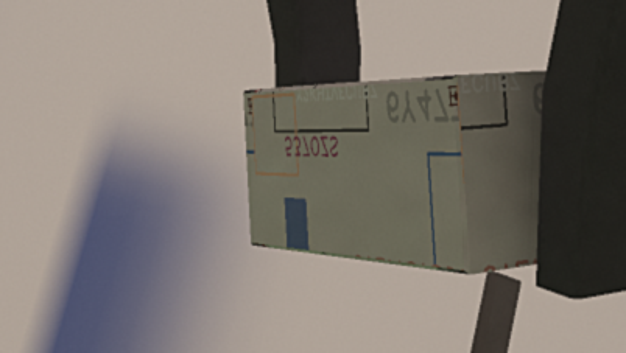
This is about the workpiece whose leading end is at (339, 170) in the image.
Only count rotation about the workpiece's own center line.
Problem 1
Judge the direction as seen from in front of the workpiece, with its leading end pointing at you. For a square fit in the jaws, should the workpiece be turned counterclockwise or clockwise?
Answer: clockwise

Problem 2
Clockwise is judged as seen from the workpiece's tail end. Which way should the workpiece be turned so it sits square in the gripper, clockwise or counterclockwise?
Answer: counterclockwise
